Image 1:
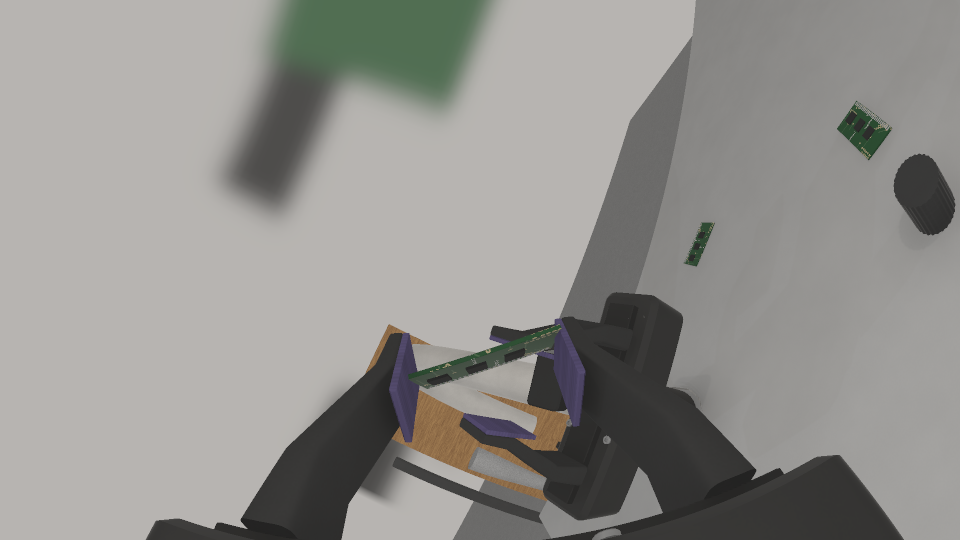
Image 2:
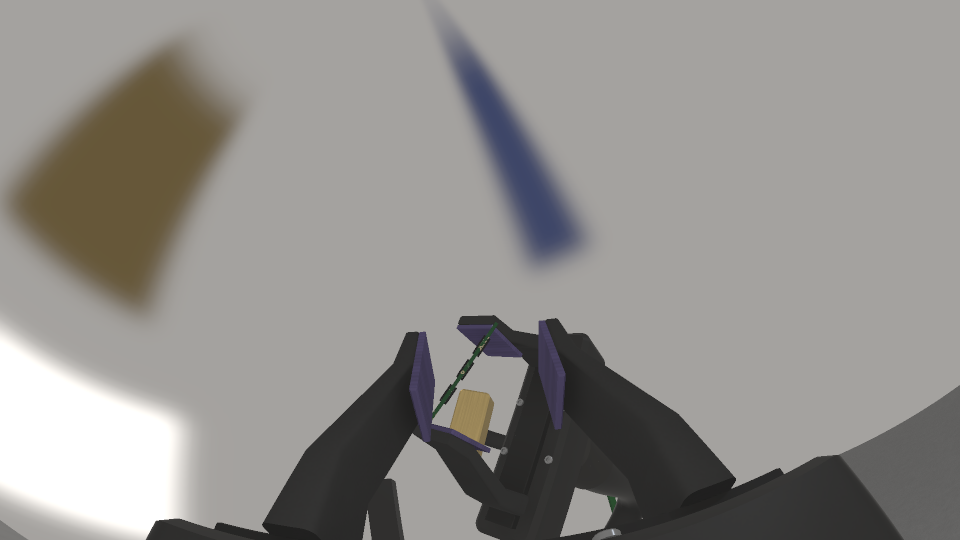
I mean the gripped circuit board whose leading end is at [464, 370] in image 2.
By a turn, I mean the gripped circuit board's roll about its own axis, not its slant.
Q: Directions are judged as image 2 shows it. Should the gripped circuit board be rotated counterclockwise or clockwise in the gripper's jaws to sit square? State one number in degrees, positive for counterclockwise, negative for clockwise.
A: 13

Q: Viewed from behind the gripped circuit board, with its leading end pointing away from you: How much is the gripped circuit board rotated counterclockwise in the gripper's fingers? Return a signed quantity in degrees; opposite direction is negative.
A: 13
